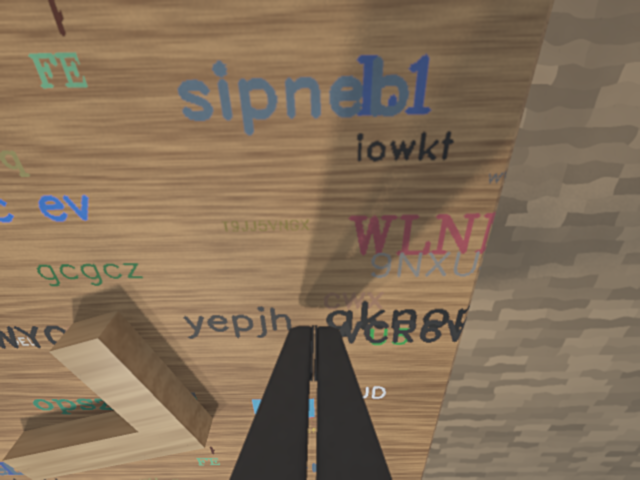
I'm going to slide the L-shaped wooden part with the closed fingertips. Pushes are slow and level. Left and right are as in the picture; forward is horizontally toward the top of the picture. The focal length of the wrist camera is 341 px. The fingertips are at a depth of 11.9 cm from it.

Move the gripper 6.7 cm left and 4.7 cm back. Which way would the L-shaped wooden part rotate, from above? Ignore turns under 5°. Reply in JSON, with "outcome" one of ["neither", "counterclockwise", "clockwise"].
{"outcome": "neither"}
